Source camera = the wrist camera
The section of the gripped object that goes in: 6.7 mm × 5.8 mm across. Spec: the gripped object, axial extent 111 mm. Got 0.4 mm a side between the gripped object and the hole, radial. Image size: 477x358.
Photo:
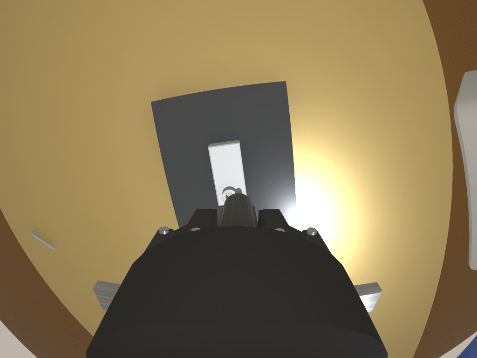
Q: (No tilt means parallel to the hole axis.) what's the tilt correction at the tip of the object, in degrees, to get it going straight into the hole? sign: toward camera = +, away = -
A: +8°

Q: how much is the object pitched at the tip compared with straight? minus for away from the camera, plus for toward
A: -8°

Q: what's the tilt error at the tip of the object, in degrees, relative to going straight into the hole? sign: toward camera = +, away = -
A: -8°

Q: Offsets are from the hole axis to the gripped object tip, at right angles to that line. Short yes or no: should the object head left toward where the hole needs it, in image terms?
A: Yes

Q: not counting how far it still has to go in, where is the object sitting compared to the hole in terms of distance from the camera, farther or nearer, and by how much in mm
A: nearer, 12.2 mm
